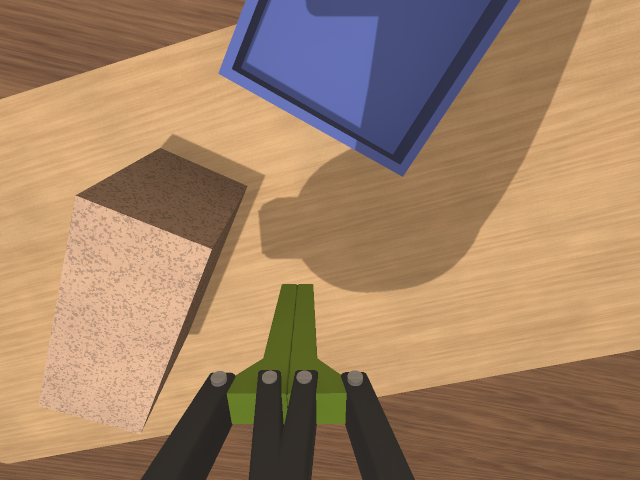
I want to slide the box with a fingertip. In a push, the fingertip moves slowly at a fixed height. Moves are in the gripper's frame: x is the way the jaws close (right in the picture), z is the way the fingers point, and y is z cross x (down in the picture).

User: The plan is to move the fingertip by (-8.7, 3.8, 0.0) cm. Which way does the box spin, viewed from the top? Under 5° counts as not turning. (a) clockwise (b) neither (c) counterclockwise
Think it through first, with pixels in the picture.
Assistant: The push goes from (297, 296) to (122, 362).
In the picture, it goes mostly left.
The center of mass is at (150, 288). Projected to the push's height, it's at (138, 303).
The push's line passes below the center of mass.
Pushing left, below the center of mass, turns it clockwise.
Answer: a
